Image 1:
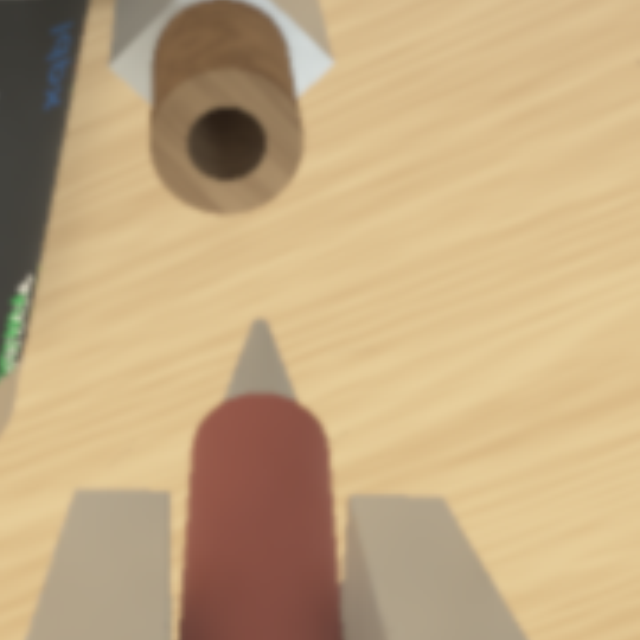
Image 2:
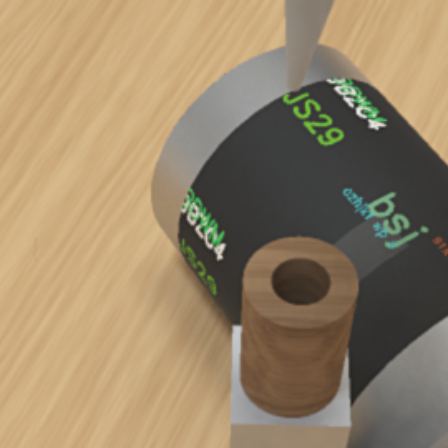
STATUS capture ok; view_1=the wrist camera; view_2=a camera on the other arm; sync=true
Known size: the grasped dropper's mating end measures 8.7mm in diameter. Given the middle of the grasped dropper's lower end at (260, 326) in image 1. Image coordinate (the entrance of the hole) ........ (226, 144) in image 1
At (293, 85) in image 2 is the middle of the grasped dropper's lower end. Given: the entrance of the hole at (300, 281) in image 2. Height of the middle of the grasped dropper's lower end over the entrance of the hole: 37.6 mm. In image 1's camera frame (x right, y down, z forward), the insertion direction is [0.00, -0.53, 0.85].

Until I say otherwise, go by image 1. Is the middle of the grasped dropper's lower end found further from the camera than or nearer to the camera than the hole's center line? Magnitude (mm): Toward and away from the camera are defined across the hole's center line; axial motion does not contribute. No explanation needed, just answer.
further, 3.1 mm
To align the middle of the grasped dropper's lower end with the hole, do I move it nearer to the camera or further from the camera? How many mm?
nearer, 3.1 mm
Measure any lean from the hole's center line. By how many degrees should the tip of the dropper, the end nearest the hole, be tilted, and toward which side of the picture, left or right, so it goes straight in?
2° to the left
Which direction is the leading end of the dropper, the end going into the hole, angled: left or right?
right
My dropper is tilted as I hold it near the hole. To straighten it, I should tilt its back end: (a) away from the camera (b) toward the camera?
a
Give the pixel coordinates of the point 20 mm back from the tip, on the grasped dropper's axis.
(260, 429)
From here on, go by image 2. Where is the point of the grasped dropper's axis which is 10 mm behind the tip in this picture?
(305, 18)
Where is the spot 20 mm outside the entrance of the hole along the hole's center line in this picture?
(311, 190)
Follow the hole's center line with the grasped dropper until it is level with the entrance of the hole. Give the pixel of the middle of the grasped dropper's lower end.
(277, 278)
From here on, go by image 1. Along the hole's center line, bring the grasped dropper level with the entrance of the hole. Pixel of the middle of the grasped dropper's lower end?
(245, 167)
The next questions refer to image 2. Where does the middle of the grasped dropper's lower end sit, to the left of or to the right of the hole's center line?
left
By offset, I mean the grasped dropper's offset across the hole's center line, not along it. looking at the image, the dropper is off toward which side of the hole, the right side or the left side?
the left side
